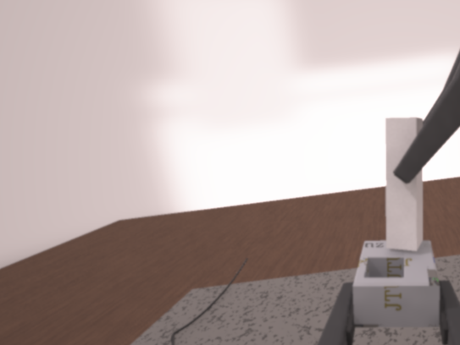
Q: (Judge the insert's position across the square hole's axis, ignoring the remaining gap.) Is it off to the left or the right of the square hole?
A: right
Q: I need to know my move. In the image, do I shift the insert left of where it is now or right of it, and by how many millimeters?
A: Left of it, 10.0 mm
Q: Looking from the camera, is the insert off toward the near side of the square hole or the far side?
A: Far side
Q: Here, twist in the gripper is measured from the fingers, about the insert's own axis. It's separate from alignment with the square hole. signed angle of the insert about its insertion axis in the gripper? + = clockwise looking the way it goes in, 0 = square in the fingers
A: +15°
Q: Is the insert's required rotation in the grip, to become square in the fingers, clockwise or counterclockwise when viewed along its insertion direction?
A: Counterclockwise
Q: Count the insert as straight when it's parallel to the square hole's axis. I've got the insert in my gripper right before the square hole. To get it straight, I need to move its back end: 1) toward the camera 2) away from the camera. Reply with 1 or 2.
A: 1
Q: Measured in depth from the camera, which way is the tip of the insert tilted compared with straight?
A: Toward the camera
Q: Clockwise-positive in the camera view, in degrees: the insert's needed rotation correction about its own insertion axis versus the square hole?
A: -15°
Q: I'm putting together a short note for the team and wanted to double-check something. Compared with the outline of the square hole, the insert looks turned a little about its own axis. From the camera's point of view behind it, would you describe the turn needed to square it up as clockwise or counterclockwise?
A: Counterclockwise
